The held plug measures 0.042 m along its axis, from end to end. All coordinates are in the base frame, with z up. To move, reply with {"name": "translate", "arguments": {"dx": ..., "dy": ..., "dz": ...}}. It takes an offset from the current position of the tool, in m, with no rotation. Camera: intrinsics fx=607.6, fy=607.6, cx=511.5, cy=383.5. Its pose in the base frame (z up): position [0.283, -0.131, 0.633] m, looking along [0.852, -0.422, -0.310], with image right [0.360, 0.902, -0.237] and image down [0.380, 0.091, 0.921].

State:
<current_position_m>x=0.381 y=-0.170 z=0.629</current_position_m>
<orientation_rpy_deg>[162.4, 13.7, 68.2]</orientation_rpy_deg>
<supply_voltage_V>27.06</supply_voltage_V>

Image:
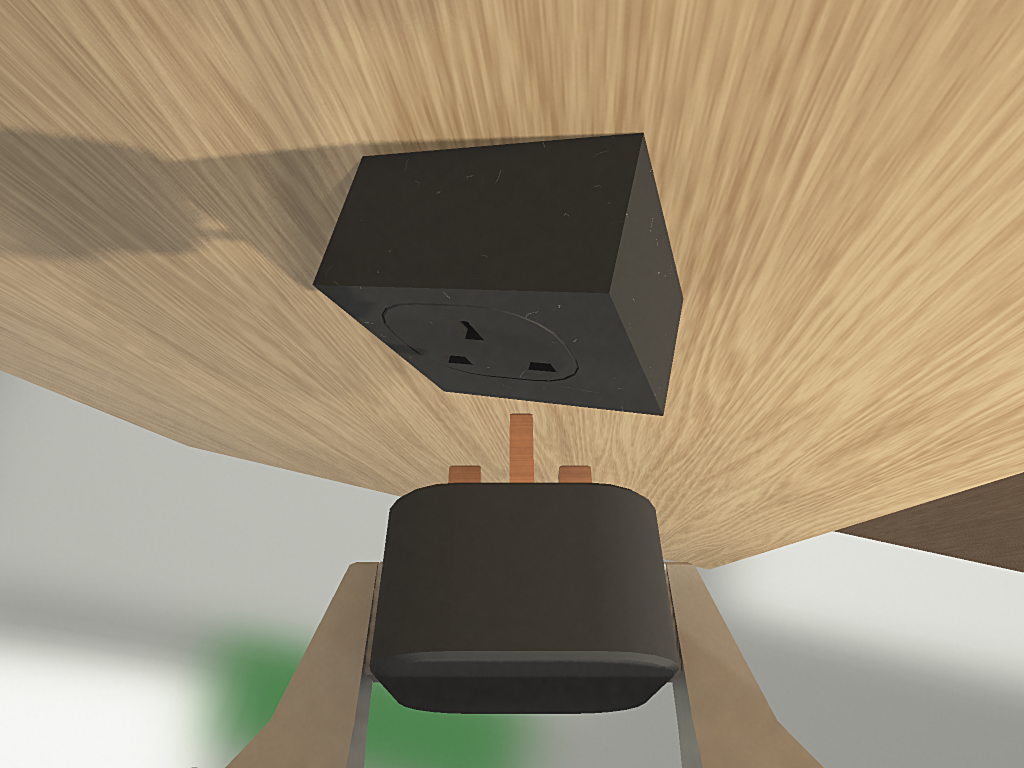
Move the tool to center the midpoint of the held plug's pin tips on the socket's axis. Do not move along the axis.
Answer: {"name": "translate", "arguments": {"dx": 0.006, "dy": -0.018, "dz": 0.000}}
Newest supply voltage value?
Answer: 27.06 V
